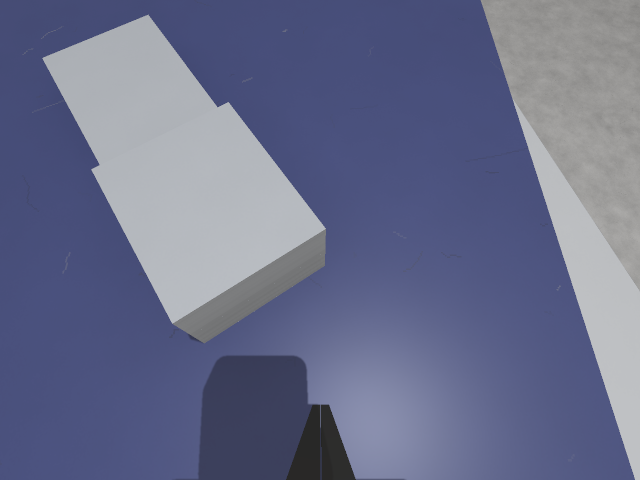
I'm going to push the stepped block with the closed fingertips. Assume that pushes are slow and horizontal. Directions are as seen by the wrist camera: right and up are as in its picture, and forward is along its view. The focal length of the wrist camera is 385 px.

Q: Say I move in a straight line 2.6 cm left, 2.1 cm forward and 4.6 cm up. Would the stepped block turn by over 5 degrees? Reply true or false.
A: false
